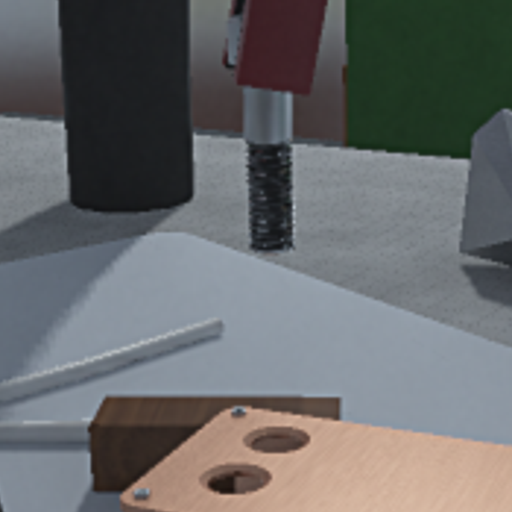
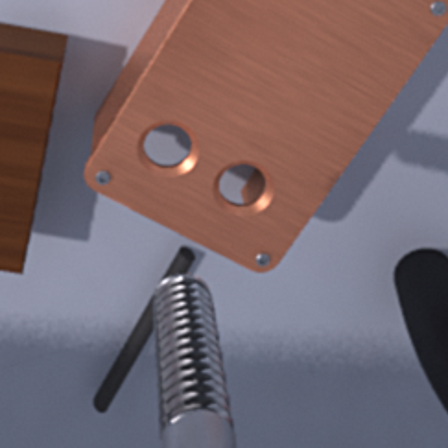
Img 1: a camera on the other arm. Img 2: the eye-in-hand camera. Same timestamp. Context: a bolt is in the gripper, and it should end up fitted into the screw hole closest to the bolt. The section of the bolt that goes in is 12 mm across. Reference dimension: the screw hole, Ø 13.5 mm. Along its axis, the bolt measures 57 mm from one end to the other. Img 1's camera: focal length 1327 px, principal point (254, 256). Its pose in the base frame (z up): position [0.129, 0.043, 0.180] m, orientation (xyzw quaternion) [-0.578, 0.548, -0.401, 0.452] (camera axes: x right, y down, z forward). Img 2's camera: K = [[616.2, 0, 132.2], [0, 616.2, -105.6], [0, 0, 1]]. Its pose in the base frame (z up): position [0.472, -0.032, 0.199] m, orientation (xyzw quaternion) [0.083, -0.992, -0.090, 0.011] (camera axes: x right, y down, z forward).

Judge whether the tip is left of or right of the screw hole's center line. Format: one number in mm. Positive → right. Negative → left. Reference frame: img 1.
0
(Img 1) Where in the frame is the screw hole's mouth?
(276, 439)
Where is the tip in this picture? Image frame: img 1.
(272, 248)
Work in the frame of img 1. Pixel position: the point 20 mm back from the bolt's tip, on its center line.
(269, 168)
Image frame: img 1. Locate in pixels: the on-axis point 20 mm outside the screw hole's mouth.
(274, 365)
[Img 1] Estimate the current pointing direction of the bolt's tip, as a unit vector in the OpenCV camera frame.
[0.03, 0.96, 0.27]
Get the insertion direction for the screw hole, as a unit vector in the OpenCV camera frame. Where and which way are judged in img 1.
[0.03, 0.96, 0.27]
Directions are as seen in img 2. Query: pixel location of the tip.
(182, 297)
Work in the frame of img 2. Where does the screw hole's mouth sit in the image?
(168, 149)
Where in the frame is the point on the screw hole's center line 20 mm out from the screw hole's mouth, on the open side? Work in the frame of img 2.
(173, 196)
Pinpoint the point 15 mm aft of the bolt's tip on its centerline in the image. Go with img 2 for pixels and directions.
(190, 368)
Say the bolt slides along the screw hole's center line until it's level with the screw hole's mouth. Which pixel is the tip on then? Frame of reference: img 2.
(166, 148)
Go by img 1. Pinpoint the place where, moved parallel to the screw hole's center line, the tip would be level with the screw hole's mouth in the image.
(277, 438)
